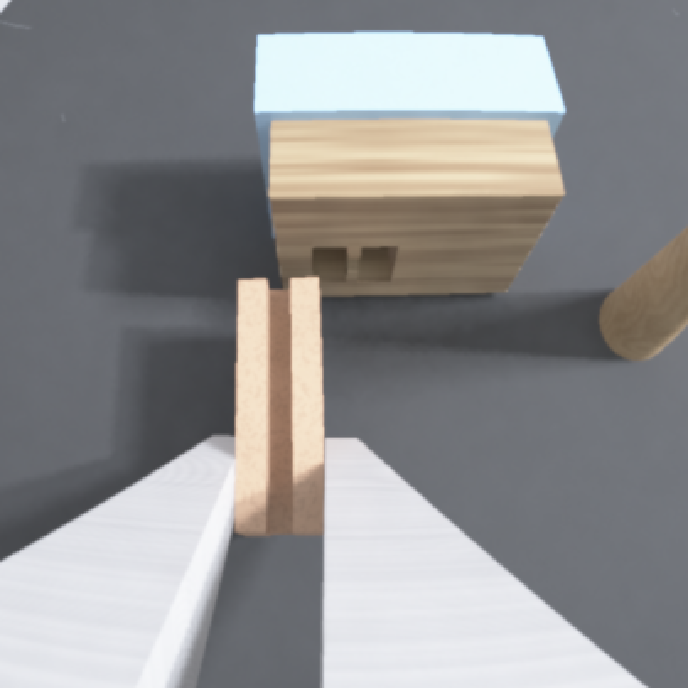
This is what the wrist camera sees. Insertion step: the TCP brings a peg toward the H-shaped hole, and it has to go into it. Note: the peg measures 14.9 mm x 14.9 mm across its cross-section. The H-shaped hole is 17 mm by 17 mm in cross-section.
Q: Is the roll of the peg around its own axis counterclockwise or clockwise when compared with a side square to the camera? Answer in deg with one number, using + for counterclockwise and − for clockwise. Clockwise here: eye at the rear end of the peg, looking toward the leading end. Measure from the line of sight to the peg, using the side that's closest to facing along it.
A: 3

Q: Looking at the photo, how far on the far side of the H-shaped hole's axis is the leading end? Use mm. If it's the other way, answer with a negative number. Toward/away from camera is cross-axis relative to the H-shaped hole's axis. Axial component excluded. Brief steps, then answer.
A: Leading end at [280, 294], H-shaped hole at [353, 265]
Gap along the axis ≈ 7.7 mm
Pushed straight in, it lands at [281, 258]
Its miss has a component of 7.5 px closer to the camera
Scale that way ≈ 2.13 px/mm
Offset = 7.5 / 2.13 = 3.5 mm
Answer: -3.5

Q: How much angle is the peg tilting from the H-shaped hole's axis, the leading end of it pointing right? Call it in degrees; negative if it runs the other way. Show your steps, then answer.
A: Leading end at [280, 294]
30 mm back along its center line: [282, 446]
If it were straight, that would be at [277, 446]
The difference has a component of 4.3 px right
At about 5.53 px/mm, that's 4.3 / 5.53 = 0.8 mm
Its rear end leans asin(0.8 / 30) = 2° that way, so its leading end points left
Answer: -2

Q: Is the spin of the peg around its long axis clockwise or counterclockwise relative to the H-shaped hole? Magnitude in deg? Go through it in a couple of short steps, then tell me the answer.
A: Across its leading end, its midline runs from [243, 295] to [318, 293]
Matched to the H-shaped hole, that would run from [243, 295] to [318, 293]
So it's rolled about 0°
Answer: 0°

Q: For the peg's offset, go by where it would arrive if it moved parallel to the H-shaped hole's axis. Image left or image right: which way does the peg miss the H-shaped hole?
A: Image left

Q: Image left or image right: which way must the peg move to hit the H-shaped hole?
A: Image right

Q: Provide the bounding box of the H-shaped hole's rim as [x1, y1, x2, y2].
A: [311, 246, 398, 282]

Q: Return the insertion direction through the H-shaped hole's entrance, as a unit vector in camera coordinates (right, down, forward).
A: [0.03, -0.89, 0.46]

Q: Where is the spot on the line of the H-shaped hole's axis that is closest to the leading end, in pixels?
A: [354, 300]
